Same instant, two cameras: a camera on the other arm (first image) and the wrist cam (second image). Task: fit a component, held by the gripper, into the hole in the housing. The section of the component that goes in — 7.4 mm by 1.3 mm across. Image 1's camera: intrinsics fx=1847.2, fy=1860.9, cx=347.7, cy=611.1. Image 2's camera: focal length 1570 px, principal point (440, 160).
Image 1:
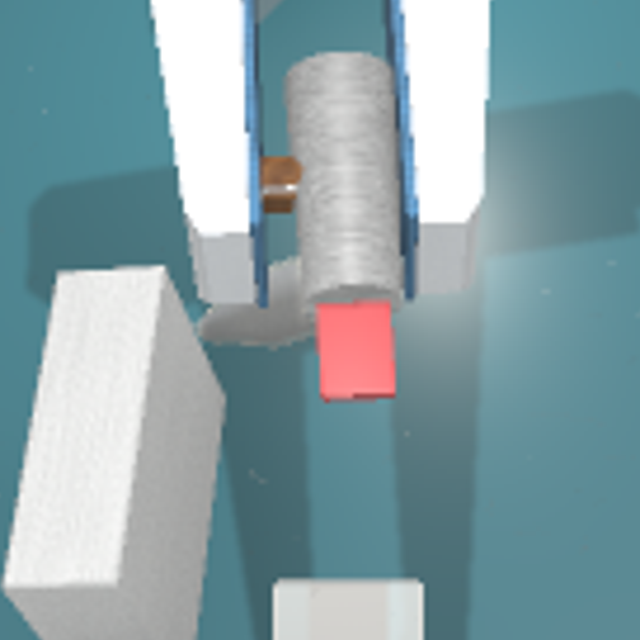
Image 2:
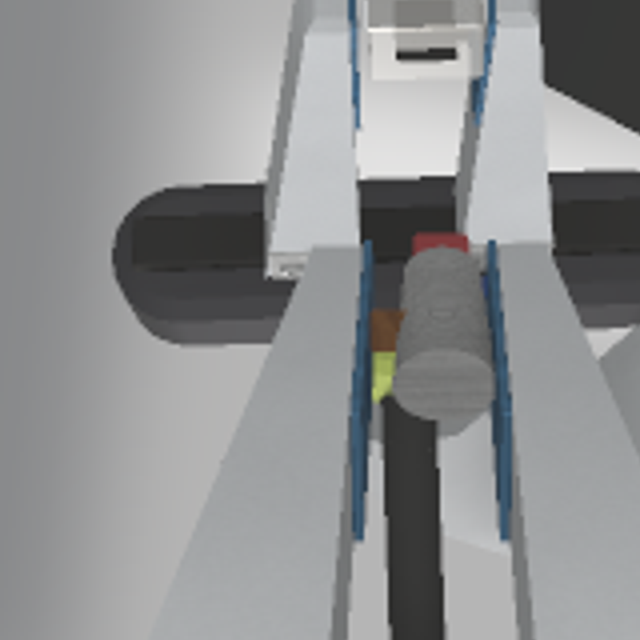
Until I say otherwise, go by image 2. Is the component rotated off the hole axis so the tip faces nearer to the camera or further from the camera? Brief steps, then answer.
If it were straight, the component would be seen about 49° from end-on
It's seen about 26° from end-on
Its back end leans 49 - 26 = 23° nearer to the camera, so its tip points further from the camera
Answer: further

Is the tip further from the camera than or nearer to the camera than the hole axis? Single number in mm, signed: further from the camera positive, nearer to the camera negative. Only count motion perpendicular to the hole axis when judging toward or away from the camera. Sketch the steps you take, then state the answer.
Image 2: tip at (441, 238), hole at (427, 55)
Image 1: tip at (358, 397), hole at (348, 581)
Let g be the gap along the axis, d the offset away from image 2's camera, and s the offset to the right in image 2
s ≈ -0.1 mm
In image 2 it looks 24.9 mm out along the axis: 0.68 g + 0.74 d = 24.9
In image 1 it looks 18.1 mm out along the axis: 1.0 g + 0.01 d = 18.1
Solving: g = 17.9 mm, d = 17.2 mm
Answer: 17.2

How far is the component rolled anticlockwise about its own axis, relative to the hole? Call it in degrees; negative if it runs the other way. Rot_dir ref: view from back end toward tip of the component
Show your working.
Across its tip, its midline runs from (414, 238) to (468, 238)
Matched to the hole, that would run from (414, 238) to (468, 238)
So it's rolled about 0°
Answer: 0

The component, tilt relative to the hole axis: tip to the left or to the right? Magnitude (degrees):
right, 1°
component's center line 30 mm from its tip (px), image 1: (343, 144)
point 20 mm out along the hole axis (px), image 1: (348, 395)
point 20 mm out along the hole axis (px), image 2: (435, 161)
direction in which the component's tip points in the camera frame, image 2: [-0.01, -0.39, 0.92]
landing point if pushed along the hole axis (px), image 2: (433, 143)
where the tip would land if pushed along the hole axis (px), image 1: (358, 580)
